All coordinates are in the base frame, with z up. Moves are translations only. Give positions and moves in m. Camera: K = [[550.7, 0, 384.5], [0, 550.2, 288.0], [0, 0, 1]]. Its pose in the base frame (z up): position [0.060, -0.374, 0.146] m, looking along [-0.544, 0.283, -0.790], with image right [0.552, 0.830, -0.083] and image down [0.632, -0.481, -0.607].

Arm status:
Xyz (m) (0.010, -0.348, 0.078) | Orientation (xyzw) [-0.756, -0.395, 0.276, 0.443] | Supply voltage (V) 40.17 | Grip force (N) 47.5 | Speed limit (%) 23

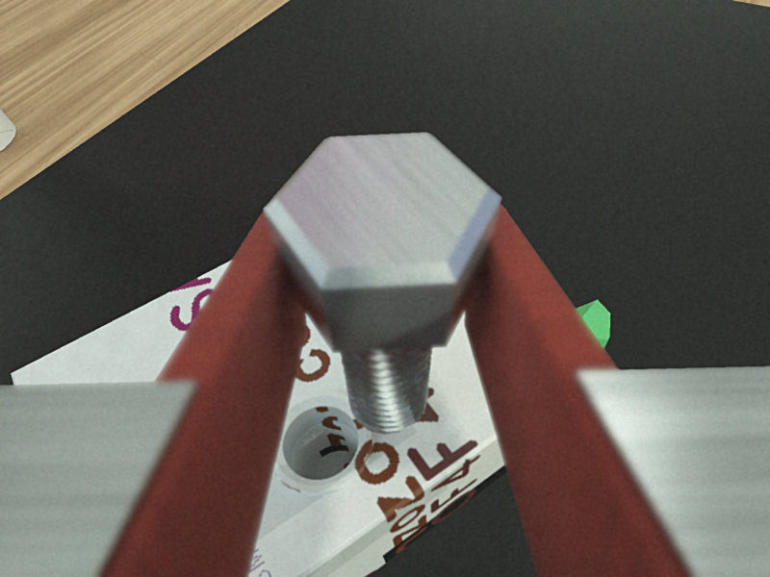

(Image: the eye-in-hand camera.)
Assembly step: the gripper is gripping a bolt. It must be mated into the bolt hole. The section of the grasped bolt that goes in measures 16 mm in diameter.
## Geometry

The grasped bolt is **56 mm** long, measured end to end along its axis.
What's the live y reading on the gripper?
-0.348
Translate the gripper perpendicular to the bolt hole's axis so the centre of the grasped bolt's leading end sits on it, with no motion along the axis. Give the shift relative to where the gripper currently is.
(-0.005, -0.015, 0.000)
